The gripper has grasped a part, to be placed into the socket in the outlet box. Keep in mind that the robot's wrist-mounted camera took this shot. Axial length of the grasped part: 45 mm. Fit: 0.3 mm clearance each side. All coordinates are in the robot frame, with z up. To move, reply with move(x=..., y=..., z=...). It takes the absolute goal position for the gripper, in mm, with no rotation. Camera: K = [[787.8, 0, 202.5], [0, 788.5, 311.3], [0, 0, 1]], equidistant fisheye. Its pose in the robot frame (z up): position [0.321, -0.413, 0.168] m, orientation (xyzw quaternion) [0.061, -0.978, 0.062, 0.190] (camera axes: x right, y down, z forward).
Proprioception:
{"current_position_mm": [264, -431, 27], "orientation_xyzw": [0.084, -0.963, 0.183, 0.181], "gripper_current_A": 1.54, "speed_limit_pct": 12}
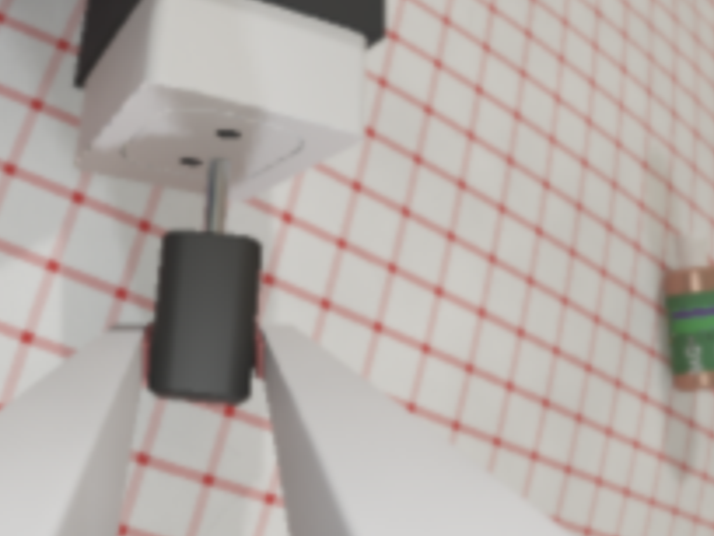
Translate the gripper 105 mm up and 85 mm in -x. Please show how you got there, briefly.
Now at [264, -431, 27]
Move by [-85, 0, 105]
x: 264 - 85 = 179
y: -431 + 0 = -431
z: 27 + 105 = 132
Final answer: move(x=179, y=-431, z=132)
